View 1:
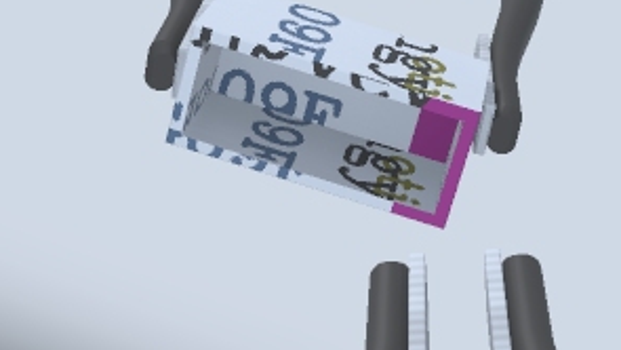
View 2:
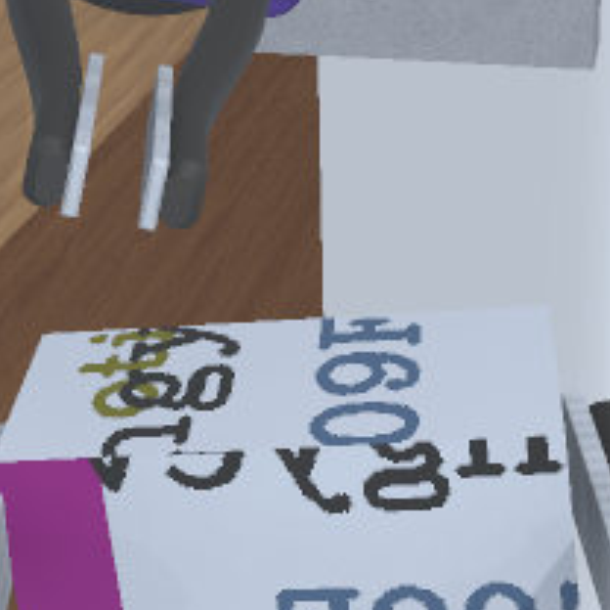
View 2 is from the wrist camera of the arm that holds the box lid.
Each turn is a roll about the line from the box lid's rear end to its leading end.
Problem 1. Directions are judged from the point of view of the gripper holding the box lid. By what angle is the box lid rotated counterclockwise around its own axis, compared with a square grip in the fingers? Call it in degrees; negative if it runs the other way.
4.0
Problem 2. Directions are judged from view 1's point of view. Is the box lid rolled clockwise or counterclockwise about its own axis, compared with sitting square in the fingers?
Clockwise
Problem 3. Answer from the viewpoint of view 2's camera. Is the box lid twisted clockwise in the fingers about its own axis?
No
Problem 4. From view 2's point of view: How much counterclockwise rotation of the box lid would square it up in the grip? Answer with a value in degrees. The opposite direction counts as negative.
-4.0
